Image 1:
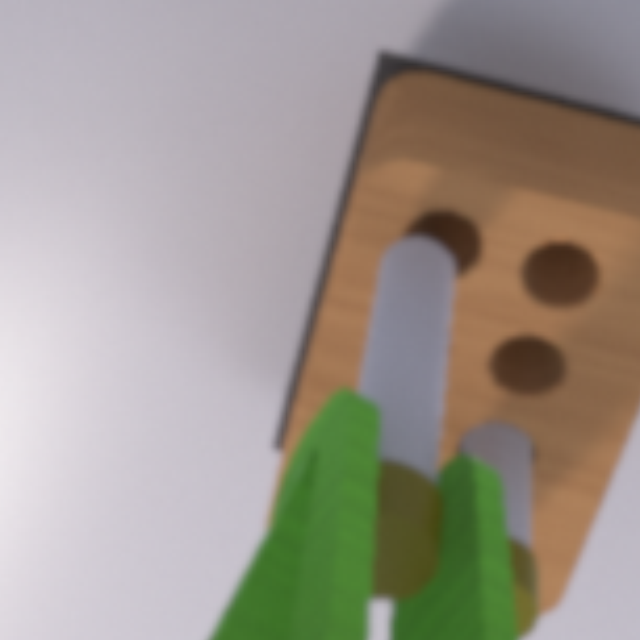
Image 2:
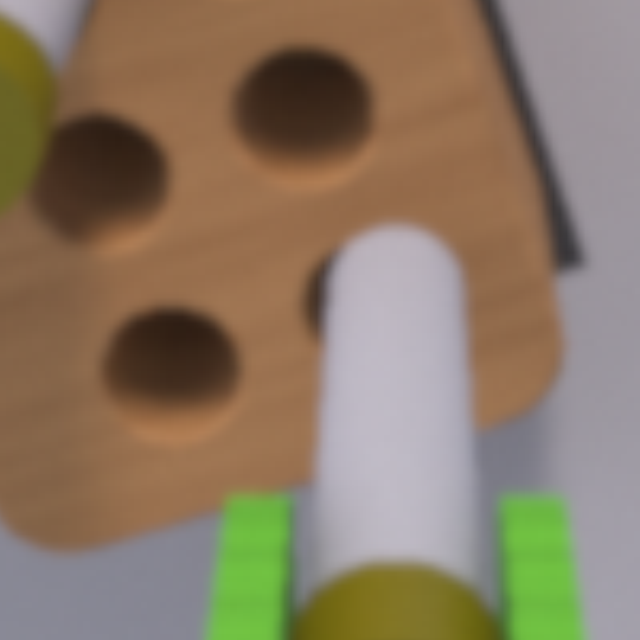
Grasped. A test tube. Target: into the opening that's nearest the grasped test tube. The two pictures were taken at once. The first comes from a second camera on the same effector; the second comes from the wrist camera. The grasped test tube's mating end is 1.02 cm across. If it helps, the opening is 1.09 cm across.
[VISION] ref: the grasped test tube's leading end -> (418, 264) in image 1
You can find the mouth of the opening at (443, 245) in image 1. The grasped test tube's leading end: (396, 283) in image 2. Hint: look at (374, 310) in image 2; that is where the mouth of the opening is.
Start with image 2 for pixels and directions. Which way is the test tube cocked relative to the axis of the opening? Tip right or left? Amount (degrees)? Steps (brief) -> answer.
Tip at (396, 283)
30 mm back along its center line: (396, 521)
If it were straight, that would be at (396, 521)
The difference has a component of 0.1 px left
At about 16.2 px/mm, that's 0.1 / 16.2 = 0.0 mm
Its tail end leans asin(0.0 / 30) = 0° that way
=> 0 deg
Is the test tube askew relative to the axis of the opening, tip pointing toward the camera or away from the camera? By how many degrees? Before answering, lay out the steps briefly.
Tip at (396, 283)
30 mm back along its center line: (396, 521)
If it were straight, that would be at (396, 521)
The difference has a component of 0.1 px toward the camera
At about 14.87 px/mm, that's 0.1 / 14.87 = 0.0 mm
Its tail end leans asin(0.0 / 30) = 0° that way
=> 0 deg
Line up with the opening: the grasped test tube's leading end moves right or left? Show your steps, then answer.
Tip at (396, 283), opening at (374, 310)
Gap along the axis ≈ 2.2 mm
Pushed straight in, it lands at (396, 269)
Its miss has a component of 21.6 px right
Scale that way ≈ 12.86 px/mm
Offset = 21.6 / 12.86 = 1.7 mm
=> Left
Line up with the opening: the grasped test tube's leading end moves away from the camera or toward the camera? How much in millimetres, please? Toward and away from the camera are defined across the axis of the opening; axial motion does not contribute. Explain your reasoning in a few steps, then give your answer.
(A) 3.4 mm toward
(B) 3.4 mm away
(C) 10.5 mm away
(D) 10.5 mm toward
Image 2: tip at (396, 283), opening at (374, 310)
Image 1: tip at (418, 264), opening at (443, 245)
Let g be the gap along the axis, d the offset away from image 2's camera, and s the offset to the right in image 2
s ≈ 1.7 mm
In image 2 it looks -2.0 mm out along the axis: 0.47 g + 0.88 d - 0.01 s = -2.0
In image 1 it looks 3.0 mm out along the axis: 0.58 g - 0.72 d - 0.39 s = 3.0
Solving: g = 2.1 mm, d = -3.4 mm
=> B
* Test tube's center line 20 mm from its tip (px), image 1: (405, 362)
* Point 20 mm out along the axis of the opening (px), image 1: (433, 339)
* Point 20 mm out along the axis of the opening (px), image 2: (370, 458)
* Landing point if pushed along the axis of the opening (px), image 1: (419, 255)
